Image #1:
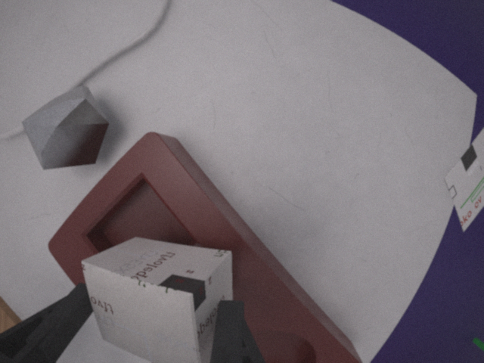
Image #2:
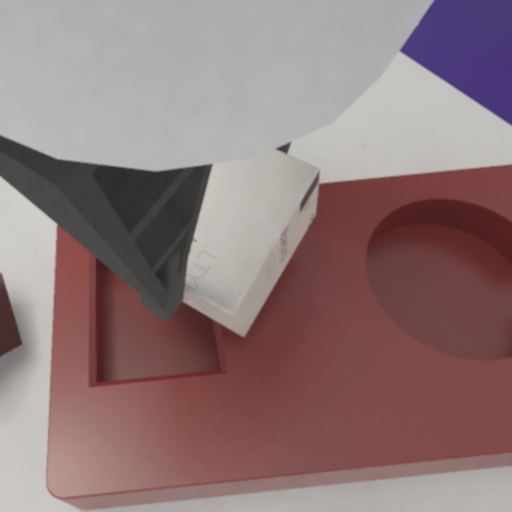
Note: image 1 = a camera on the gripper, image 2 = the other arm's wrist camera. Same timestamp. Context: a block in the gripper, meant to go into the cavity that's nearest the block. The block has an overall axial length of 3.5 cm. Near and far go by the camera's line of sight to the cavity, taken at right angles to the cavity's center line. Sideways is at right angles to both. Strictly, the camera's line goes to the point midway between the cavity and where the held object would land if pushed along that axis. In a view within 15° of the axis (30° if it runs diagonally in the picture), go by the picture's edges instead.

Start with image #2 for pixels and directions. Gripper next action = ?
Swing the block's rear end 9° to the right and 12° away from the viewer, pivoting on its leading end. Turn it 39° anticlockwise, as seen from its rear end. Move the block 27.5 mm to the left and 13.0 mm toward the viewer. Then slide it straight in.
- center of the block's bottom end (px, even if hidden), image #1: (182, 282)
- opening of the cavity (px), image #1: (133, 241)
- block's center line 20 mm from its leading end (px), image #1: (158, 304)
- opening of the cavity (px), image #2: (152, 303)
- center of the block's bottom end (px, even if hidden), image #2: (231, 249)
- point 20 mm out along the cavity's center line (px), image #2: (146, 275)
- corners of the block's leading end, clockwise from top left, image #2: (220, 172), (312, 216), (243, 334), (152, 281)
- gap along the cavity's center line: 10.7 mm
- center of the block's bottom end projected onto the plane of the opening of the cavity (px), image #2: (230, 264)
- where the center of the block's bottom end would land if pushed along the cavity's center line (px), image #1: (188, 271)
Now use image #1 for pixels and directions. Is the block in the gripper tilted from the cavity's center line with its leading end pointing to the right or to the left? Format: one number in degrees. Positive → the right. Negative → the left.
+12
